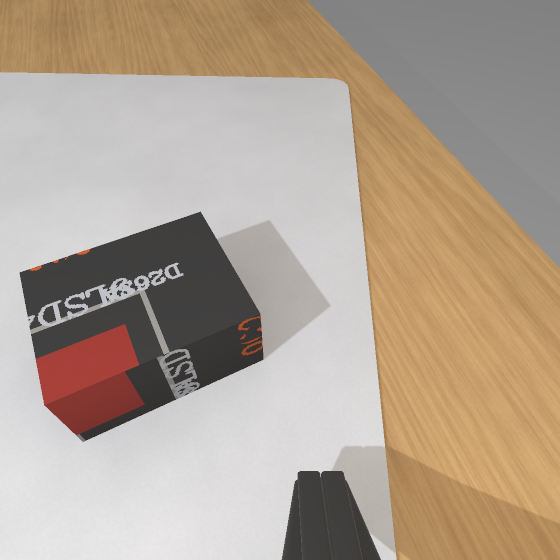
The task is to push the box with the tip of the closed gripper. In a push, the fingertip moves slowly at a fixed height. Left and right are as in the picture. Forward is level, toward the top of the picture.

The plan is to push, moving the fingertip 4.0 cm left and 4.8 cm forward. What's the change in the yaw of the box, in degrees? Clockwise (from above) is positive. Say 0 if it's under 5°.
-9

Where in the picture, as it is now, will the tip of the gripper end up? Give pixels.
[189, 333]

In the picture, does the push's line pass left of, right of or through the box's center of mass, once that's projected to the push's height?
Right of it
